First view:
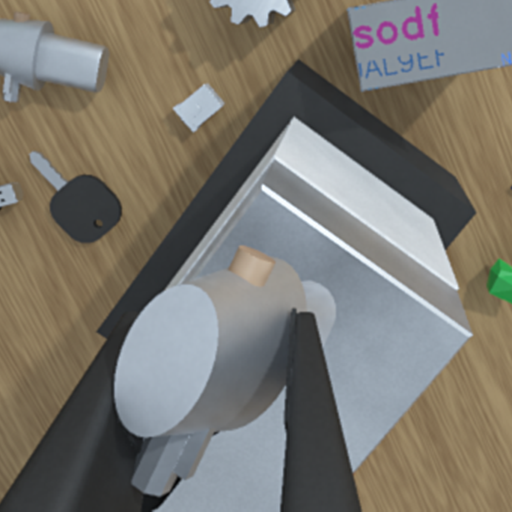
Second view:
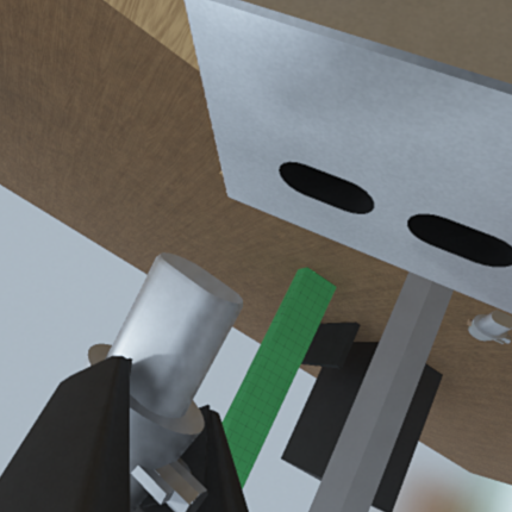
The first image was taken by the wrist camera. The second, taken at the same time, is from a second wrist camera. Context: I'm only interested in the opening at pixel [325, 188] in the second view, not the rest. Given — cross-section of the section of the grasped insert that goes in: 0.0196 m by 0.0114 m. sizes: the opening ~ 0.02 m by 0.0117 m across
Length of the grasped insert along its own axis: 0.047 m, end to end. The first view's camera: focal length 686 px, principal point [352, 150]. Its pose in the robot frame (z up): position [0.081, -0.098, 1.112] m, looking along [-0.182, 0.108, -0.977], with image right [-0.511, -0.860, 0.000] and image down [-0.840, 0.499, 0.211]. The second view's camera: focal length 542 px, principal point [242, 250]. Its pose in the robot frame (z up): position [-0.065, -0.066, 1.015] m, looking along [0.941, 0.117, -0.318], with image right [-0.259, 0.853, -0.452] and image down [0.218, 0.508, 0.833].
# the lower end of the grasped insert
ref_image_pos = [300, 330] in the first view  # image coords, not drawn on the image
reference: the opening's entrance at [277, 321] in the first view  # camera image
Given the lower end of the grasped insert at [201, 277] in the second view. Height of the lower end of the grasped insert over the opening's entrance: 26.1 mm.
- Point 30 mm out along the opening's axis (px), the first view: [260, 393]
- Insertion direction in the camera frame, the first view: [0.00, -0.21, 0.98]
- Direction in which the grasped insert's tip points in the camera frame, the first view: [0.30, 0.17, 0.94]
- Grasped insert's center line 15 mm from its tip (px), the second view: [165, 345]
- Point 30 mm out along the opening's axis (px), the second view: [256, 325]
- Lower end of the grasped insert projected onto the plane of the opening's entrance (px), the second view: [263, 166]
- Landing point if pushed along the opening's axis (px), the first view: [308, 277]
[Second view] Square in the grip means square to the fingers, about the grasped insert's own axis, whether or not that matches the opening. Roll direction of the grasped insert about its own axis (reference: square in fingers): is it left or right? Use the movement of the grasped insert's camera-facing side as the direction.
Right
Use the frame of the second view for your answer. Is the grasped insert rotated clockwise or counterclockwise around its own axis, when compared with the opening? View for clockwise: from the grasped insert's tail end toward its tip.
Counterclockwise
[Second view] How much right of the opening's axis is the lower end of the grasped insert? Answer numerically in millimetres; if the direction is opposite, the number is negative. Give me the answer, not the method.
-12.8
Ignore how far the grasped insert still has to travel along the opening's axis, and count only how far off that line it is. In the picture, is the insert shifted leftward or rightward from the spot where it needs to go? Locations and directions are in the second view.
It's shifted leftward.
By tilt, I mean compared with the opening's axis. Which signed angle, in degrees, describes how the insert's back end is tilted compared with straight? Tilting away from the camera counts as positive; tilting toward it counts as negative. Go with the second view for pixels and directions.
+28°
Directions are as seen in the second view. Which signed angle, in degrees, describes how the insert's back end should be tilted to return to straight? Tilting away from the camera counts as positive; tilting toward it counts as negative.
-28°
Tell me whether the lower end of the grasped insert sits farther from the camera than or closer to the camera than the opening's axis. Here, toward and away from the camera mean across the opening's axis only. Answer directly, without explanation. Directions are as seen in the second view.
Farther
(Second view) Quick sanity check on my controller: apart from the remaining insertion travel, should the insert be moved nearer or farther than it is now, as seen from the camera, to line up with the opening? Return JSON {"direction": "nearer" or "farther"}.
{"direction": "nearer"}
